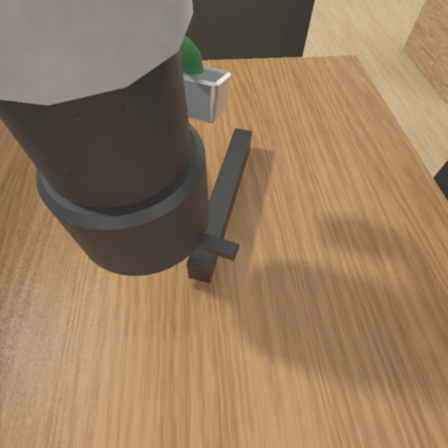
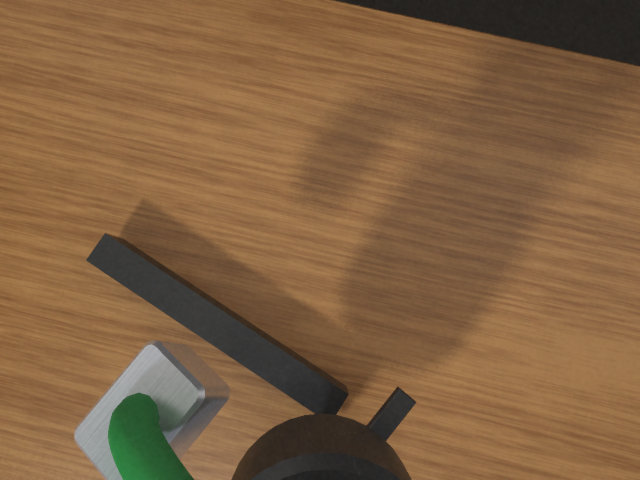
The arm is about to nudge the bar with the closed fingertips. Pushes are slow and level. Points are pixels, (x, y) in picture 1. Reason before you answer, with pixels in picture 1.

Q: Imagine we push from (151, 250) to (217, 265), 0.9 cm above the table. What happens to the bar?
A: Center of mass: (224, 196)
Looking along the push, its line passes 6.7 cm right of the center of mass.
Pushing on the right turns it counterclockwise.
Answer: It slides, and turns counterclockwise by about 20° (seen from above).
